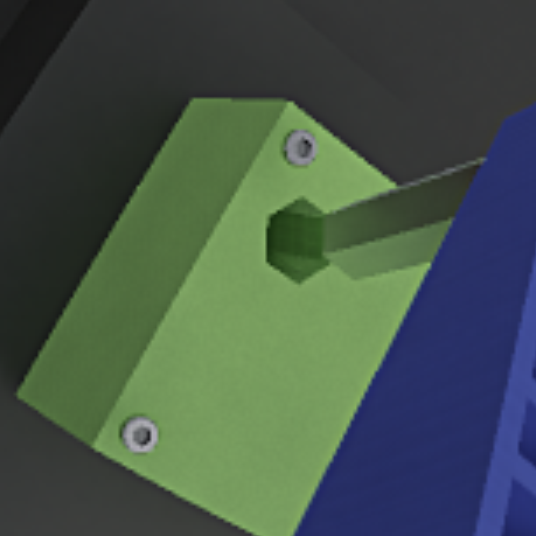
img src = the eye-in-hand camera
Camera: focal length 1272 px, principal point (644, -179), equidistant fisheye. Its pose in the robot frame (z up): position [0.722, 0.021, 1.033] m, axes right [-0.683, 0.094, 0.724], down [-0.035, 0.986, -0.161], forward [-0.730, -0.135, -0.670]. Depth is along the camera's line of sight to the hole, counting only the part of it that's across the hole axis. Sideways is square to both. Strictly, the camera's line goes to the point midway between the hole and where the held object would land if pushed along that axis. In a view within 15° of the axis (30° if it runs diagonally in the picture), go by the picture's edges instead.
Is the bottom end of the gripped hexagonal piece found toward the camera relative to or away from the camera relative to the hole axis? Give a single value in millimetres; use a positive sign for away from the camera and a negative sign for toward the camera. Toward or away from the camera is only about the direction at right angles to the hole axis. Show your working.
Tip at (355, 240), hole at (300, 240)
Gap along the axis ≈ 15.7 mm
Pushed straight in, it lands at (302, 231)
Its miss has a component of 0.6 px away from the camera
Scale that way ≈ 5.26 px/mm
Offset = 0.6 / 5.26 = 0.1 mm
So: 0.1
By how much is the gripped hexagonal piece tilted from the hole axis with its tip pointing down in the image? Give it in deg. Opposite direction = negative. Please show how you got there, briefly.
Tip at (355, 240)
20 mm back along its center line: (424, 220)
If it were straight, that would be at (434, 253)
The difference has a component of 30.9 px up in the image
At about 7.04 px/mm, that's 30.9 / 7.04 = 4.4 mm
Its back end leans asin(4.4 / 20) = 13° that way, so its tip points down in the image
So: 13
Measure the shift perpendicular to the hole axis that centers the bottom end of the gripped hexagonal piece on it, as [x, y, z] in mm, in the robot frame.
[0.6, 1.5, 0.0]
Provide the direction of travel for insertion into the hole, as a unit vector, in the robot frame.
[0.00, 0.00, -1.00]
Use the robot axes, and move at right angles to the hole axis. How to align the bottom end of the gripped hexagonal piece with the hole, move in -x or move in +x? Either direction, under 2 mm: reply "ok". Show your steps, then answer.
Move down in the image ≈ 1.6 mm, along [0.31, 0.95, 0.00]
Move away from the camera ≈ -0.1 mm, along [-0.95, 0.31, 0.00]
x: 1.6 × 0.31 + -0.1 × -0.95 = 0.6 mm
So: ok
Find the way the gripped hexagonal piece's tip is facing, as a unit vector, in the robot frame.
[-0.03, 0.24, -0.97]
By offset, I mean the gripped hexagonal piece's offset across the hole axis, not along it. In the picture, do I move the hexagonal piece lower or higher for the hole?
Move it lower in the picture.
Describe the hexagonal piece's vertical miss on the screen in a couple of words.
Too far up
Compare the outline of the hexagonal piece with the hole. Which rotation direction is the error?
Clockwise
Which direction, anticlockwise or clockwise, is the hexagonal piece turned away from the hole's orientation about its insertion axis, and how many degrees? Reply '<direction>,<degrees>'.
clockwise,8
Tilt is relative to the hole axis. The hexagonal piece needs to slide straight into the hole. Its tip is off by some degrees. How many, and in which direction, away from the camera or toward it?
6 degrees, away from the camera.
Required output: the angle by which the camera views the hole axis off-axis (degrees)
32°
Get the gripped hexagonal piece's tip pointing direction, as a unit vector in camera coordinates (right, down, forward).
[-0.66, 0.40, 0.64]
